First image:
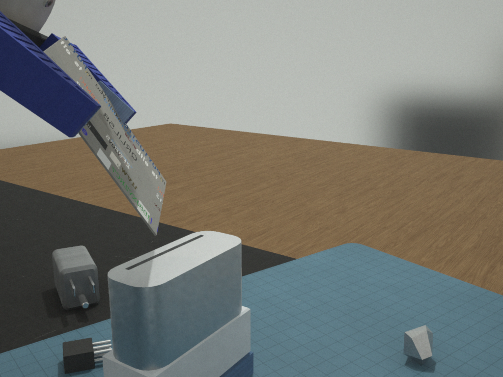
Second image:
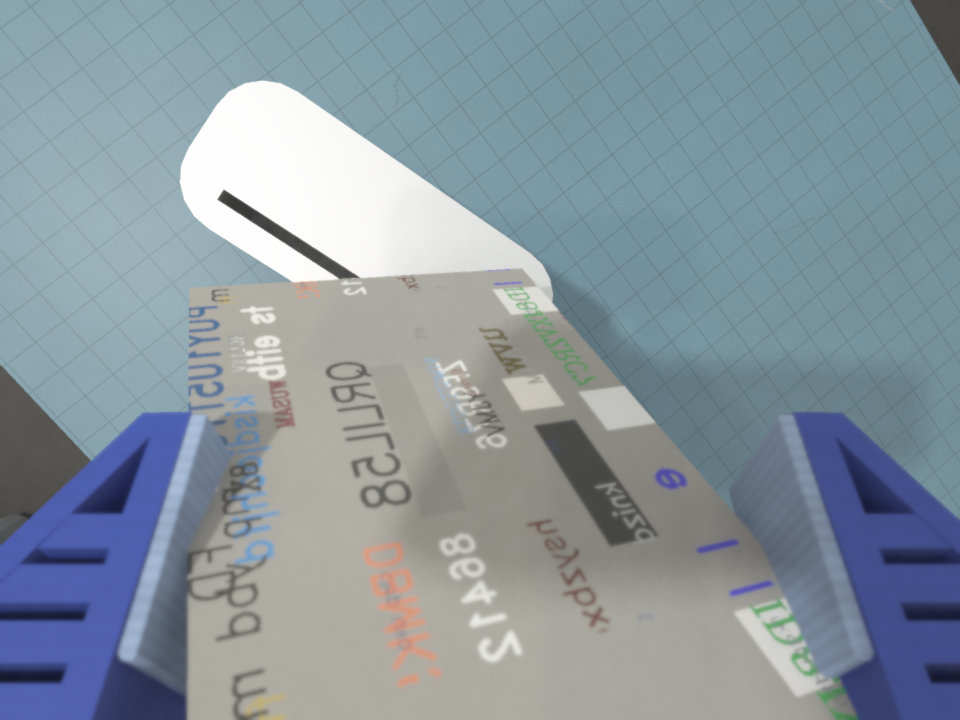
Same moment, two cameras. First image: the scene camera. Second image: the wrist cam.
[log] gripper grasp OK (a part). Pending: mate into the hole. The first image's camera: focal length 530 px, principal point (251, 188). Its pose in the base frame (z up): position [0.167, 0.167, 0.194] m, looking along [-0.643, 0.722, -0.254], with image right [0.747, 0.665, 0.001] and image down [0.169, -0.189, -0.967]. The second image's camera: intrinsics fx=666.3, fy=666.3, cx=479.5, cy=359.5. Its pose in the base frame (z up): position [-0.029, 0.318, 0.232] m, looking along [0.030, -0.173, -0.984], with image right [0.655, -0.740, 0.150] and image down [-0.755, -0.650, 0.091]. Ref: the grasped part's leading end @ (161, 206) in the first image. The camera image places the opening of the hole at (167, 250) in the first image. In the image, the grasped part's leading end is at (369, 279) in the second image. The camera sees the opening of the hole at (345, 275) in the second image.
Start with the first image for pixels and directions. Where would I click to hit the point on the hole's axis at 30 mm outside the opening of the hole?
(165, 193)

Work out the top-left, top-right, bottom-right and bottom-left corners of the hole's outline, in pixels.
(124, 268), (200, 234), (204, 235), (128, 270)

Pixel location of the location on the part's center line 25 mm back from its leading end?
(131, 165)

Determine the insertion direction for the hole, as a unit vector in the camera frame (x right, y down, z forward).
[0.00, 0.97, 0.25]

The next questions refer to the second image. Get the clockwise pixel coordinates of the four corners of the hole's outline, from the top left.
(223, 188), (466, 346), (459, 356), (216, 199)

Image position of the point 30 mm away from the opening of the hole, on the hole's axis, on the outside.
(336, 269)

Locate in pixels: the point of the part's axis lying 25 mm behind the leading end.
(407, 363)

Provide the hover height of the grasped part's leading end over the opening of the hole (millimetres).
24.6

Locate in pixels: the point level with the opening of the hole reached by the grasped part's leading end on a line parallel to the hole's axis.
(370, 282)

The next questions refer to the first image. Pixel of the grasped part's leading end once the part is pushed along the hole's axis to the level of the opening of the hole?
(163, 254)

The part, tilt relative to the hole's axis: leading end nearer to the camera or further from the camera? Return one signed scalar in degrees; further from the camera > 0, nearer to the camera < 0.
8

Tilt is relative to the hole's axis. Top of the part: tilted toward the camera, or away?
Toward

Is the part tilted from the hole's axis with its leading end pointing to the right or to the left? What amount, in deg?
30° right

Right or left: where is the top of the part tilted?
left

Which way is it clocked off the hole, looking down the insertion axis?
Counterclockwise

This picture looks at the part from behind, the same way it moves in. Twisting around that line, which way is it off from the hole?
Counterclockwise.

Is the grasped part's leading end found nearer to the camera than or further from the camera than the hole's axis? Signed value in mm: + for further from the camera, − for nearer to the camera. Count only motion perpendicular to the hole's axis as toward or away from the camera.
-4.6

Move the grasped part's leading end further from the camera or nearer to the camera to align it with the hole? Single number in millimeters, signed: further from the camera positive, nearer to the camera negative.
4.6

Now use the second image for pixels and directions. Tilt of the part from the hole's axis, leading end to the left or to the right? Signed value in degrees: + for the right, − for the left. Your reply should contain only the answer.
-12

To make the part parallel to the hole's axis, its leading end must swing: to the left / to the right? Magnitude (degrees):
12° right
